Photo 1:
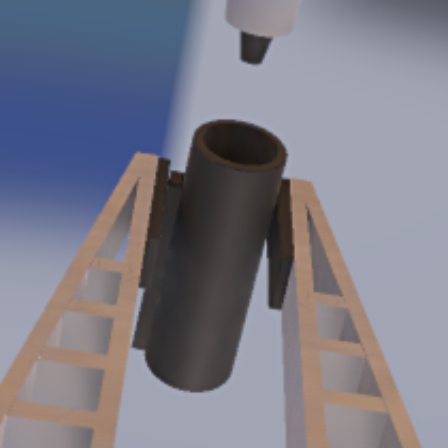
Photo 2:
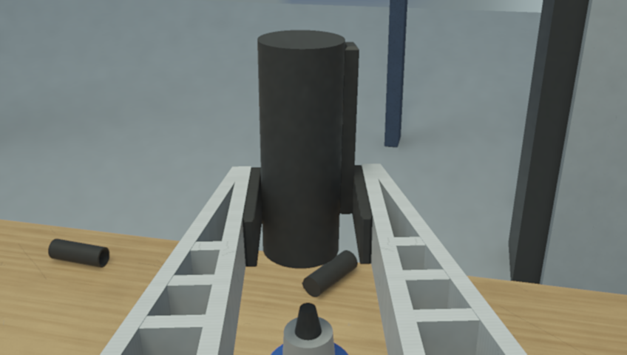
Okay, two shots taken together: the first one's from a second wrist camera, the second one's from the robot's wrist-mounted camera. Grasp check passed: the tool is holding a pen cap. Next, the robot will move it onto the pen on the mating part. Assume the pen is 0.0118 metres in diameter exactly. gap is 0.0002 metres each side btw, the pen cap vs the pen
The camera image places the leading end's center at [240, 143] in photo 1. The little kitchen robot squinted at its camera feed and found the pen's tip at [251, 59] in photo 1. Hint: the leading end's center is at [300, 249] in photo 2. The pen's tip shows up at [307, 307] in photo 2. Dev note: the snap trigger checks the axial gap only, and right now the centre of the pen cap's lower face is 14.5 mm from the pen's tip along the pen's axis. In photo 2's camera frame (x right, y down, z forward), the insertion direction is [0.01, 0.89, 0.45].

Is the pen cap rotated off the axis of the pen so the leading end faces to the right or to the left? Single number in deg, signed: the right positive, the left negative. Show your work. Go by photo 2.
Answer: Leading end at [300, 249]
30 mm back along its center line: [301, 105]
If it were straight, that would be at [296, 107]
The difference has a component of 4.2 px to the right
At about 5.56 px/mm, that's 4.2 / 5.56 = 0.8 mm
Its tail end leans asin(0.8 / 30) = 2° that way, so its leading end points to the left
Answer: -2
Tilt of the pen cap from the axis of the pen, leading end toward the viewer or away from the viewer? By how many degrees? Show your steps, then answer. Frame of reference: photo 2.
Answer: Leading end at [300, 249]
30 mm back along its center line: [301, 105]
If it were straight, that would be at [296, 107]
The difference has a component of 2.1 px away from the viewer
At about 1.94 px/mm, that's 2.1 / 1.94 = 1.1 mm
Its tail end leans asin(1.1 / 30) = 2° that way, so its leading end points toward the viewer
Answer: 2° toward
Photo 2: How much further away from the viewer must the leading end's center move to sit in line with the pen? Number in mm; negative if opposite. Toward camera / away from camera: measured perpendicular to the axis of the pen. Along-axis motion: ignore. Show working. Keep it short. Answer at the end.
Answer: Photo 2: leading end at [300, 249], pen at [307, 307]
Photo 1: leading end at [240, 143], pen at [251, 59]
Let g be the gap along the axis, d the offset away from photo 2's camera, and s the offset to the right in photo 2
s ≈ -1.1 mm
In photo 2 it looks 11.5 mm out along the axis: 0.79 g + 0.62 d = 11.5
In photo 1 it looks 13.1 mm out along the axis: 0.92 g - 0.39 d + 0.03 s = 13.1
Solving: g = 14.4 mm, d = 0.2 mm
Answer: -0.2
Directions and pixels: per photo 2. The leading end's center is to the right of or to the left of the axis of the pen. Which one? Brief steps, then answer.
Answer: Leading end at [300, 249], pen at [307, 307]
Gap along the axis ≈ 14.5 mm
Pushed straight on, it lands at [302, 307]
Its miss has a component of 5.2 px to the left
Scale that way ≈ 4.76 px/mm
Offset = 5.2 / 4.76 = 1.1 mm
Answer: Left
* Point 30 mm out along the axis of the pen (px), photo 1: [216, 229]
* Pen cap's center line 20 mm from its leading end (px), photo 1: [215, 249]
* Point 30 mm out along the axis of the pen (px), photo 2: [304, 180]
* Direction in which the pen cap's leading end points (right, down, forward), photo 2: [-0.01, 0.91, 0.41]
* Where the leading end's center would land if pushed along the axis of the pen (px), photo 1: [258, 60]
